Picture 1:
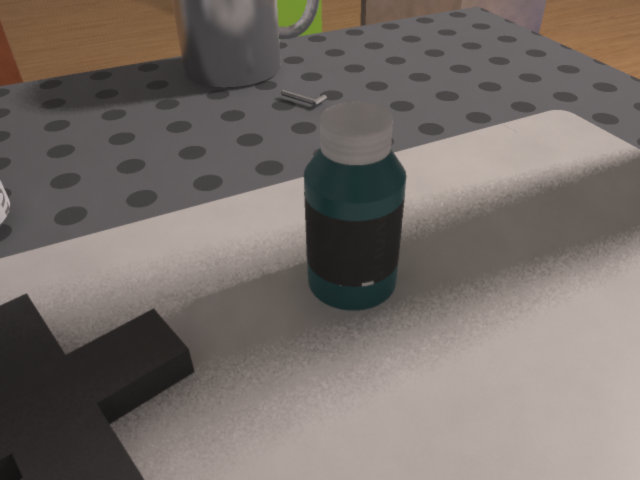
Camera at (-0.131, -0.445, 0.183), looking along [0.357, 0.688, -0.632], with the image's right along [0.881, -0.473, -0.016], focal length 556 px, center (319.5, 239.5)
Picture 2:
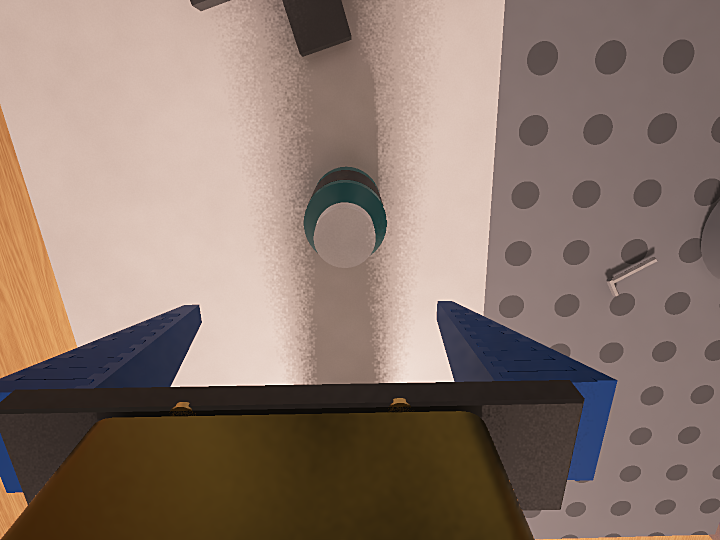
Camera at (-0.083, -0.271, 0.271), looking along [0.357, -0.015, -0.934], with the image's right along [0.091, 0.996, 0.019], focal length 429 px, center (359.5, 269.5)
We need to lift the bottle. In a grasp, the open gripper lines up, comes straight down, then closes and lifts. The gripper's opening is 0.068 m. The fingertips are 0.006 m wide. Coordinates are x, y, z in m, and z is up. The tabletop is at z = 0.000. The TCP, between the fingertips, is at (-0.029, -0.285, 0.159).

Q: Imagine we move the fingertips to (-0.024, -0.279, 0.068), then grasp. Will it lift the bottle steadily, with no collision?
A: Yes
